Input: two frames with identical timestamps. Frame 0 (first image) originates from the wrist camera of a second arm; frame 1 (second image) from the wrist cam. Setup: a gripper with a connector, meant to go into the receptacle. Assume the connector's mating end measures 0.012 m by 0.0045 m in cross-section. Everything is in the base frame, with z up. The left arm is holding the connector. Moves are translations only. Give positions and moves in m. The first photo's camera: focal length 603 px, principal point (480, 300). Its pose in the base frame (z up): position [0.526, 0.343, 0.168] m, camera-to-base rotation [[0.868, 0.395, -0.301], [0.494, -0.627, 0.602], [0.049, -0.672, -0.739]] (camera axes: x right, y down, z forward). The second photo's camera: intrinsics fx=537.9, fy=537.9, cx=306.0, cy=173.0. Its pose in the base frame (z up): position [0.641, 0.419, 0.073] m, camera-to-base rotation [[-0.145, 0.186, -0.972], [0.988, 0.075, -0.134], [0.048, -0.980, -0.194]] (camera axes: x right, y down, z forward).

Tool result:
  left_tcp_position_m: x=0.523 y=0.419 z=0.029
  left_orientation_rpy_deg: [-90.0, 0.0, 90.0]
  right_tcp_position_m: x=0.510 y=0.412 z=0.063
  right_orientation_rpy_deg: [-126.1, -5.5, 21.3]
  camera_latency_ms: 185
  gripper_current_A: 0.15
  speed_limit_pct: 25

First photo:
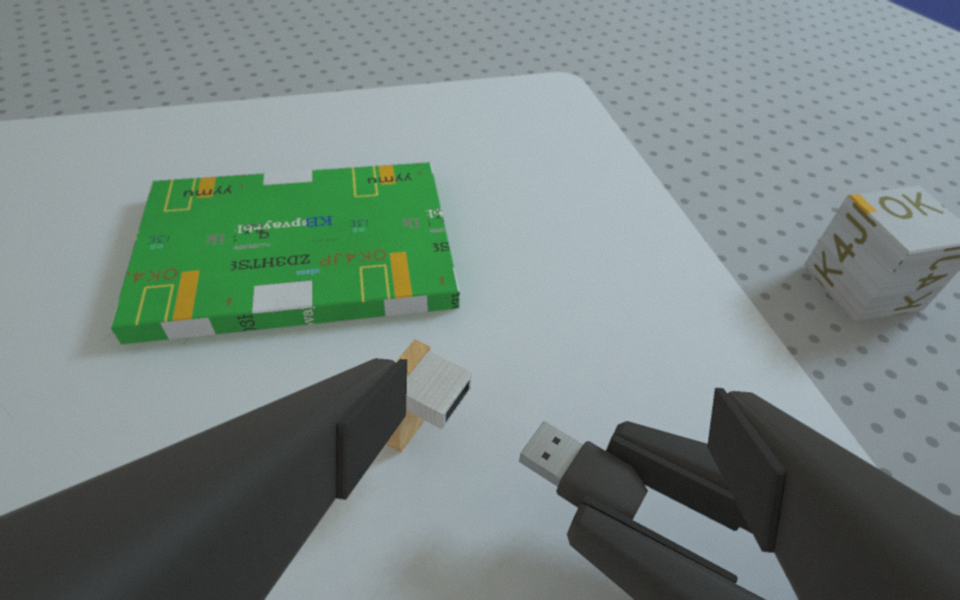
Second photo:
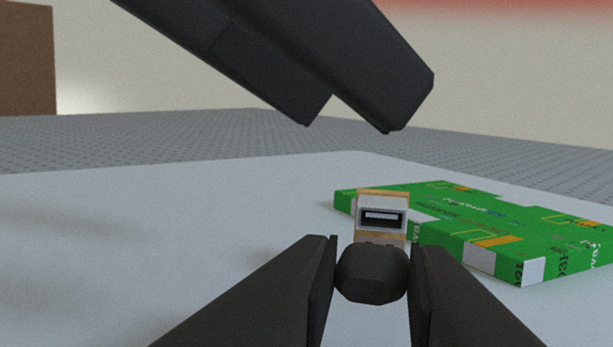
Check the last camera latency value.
185 ms
